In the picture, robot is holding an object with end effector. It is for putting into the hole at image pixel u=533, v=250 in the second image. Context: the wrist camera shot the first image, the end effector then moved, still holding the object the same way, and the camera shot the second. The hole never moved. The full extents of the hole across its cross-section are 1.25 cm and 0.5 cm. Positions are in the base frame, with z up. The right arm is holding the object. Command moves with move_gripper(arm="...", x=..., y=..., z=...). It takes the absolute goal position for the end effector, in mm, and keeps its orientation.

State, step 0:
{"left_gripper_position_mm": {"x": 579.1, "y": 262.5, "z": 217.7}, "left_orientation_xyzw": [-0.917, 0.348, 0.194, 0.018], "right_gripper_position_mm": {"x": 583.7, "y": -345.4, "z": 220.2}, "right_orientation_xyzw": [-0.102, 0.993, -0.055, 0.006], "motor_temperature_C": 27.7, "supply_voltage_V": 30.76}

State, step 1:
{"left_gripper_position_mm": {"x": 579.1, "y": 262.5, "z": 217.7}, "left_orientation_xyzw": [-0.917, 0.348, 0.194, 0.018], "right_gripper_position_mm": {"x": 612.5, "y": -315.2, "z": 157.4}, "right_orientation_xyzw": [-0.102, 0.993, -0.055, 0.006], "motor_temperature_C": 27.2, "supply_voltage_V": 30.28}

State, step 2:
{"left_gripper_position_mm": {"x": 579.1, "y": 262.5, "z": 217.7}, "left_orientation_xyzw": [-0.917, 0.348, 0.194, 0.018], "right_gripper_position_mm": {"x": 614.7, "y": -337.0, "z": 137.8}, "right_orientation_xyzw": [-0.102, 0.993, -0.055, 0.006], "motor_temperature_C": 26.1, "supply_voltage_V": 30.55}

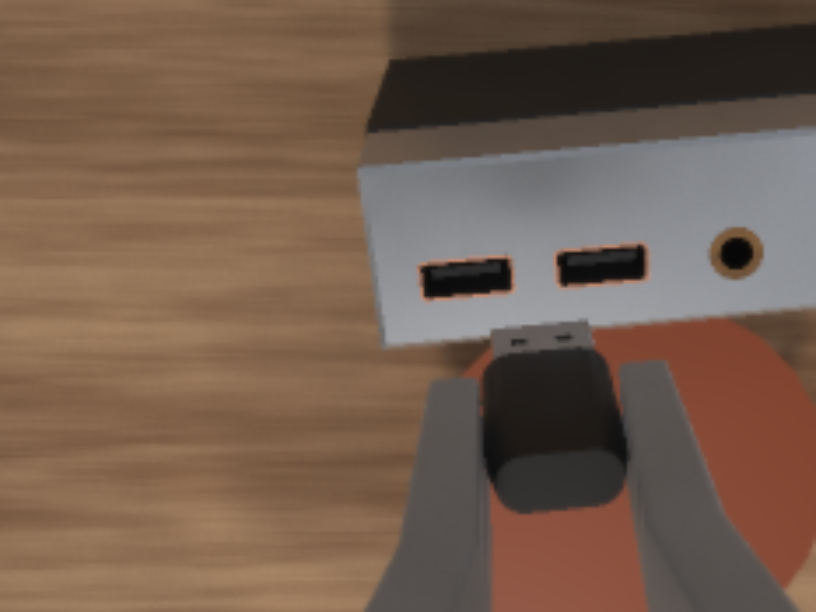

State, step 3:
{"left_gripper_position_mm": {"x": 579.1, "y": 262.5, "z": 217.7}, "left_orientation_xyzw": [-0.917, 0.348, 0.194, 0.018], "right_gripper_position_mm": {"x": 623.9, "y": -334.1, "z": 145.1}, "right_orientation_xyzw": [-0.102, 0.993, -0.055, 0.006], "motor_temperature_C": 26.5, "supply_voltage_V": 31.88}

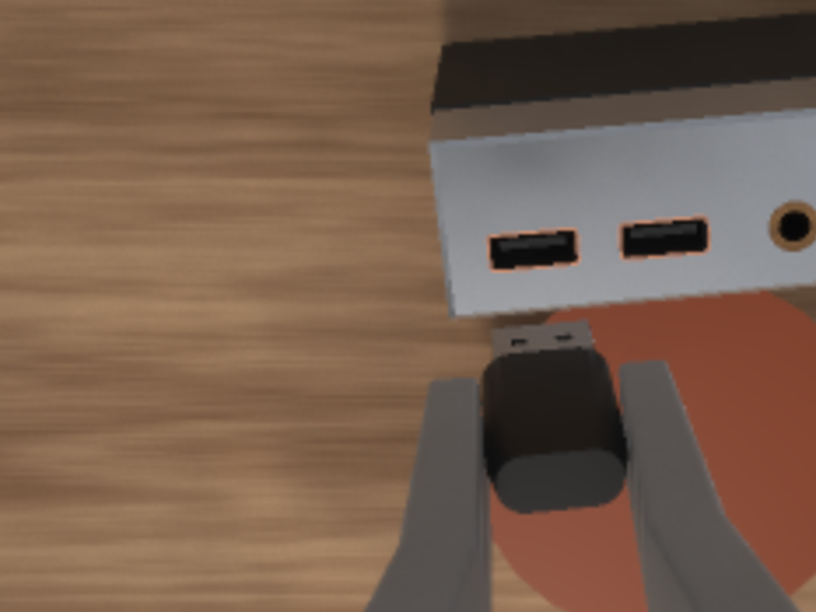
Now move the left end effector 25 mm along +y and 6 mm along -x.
move_gripper(arm="left", x=573.1, y=287.5, z=217.7)
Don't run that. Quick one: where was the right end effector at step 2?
{"x": 614.7, "y": -337.0, "z": 137.8}
